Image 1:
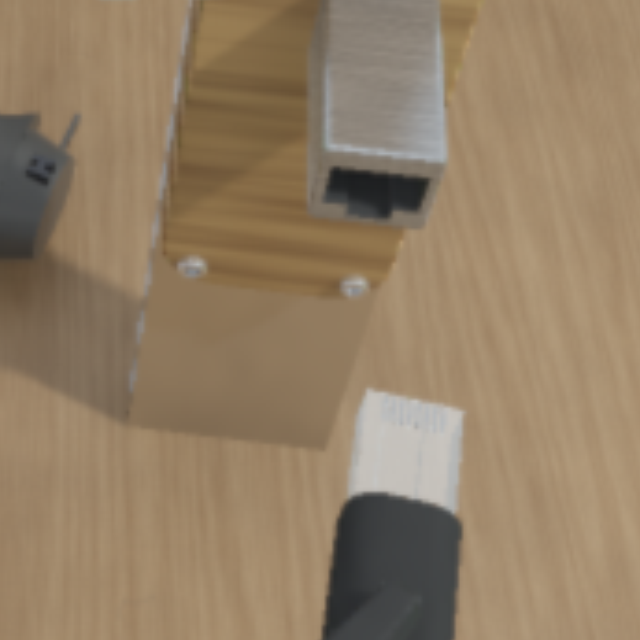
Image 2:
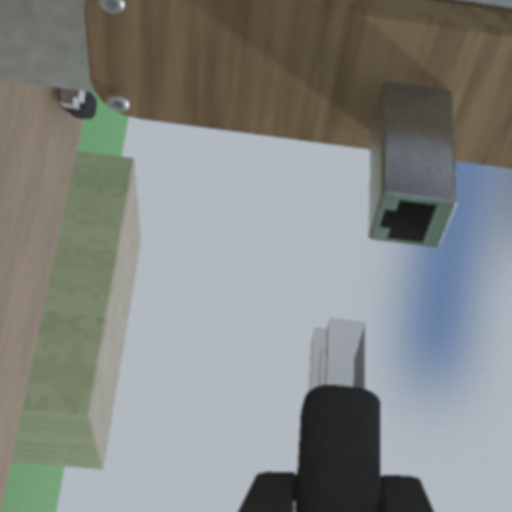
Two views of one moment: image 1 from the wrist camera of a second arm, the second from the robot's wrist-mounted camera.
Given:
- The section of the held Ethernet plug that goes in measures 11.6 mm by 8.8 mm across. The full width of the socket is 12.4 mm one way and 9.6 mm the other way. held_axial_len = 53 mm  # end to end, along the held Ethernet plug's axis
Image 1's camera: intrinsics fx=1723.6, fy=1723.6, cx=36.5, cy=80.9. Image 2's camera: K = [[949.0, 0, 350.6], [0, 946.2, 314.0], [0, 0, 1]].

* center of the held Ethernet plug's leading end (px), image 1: (409, 412)
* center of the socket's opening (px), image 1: (375, 190)
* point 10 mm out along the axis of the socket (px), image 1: (376, 254)
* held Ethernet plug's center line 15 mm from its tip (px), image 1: (398, 522)
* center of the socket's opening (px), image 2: (411, 221)
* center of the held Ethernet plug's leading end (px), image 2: (341, 337)
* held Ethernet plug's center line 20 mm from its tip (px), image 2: (339, 430)
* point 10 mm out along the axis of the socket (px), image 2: (411, 263)
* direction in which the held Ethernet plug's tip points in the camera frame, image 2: [0.01, -0.78, 0.63]
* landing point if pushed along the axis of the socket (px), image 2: (345, 233)
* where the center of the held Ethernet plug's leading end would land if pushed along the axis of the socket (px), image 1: (404, 251)
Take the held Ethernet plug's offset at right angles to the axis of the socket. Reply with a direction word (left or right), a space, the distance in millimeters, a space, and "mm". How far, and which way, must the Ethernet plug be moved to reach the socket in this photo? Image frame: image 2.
right 13 mm
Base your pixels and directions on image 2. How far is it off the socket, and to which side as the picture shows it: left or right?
13 mm to the left
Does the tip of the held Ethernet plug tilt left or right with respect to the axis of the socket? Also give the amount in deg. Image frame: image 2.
1° left
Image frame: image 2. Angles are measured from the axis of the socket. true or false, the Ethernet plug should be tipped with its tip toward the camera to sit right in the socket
true
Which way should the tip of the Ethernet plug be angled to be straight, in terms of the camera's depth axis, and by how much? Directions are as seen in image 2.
Toward the camera, 6°
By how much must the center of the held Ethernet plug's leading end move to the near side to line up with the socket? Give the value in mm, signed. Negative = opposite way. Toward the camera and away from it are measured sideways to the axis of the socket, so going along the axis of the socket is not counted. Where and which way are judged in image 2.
4
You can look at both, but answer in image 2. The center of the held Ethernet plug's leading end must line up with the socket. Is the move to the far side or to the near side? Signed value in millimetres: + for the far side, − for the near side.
-4
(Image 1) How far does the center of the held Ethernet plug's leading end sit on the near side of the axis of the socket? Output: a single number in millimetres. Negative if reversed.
-13
